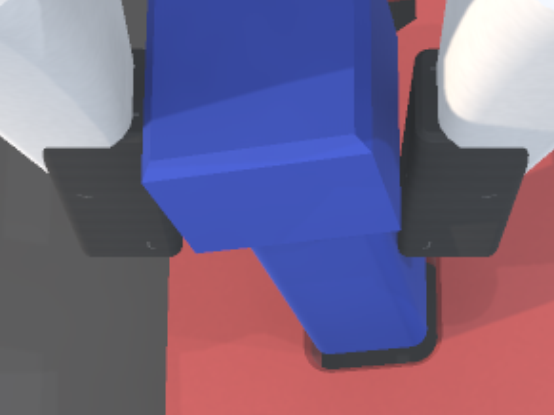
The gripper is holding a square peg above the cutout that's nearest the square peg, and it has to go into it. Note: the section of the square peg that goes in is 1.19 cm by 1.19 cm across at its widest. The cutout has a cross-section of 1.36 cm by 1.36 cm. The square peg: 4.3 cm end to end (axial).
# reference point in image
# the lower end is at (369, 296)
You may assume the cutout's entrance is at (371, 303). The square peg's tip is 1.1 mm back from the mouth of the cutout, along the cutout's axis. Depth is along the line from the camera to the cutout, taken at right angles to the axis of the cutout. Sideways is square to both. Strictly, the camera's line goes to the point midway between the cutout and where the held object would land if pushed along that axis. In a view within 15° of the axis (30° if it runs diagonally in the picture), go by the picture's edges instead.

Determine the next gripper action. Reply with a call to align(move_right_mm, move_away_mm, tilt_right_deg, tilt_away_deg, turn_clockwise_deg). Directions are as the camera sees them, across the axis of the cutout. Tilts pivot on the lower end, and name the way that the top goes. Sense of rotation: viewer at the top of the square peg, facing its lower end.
align(-0.1, -0.2, 0, 0, 0)
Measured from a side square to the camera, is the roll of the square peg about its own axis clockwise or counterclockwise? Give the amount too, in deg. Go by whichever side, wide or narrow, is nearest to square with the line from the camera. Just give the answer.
23 deg clockwise
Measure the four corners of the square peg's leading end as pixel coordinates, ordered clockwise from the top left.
(314, 250), (425, 238), (427, 345), (314, 355)
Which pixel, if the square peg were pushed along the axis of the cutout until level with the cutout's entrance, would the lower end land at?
(371, 300)
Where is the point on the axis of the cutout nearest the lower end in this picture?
(369, 299)
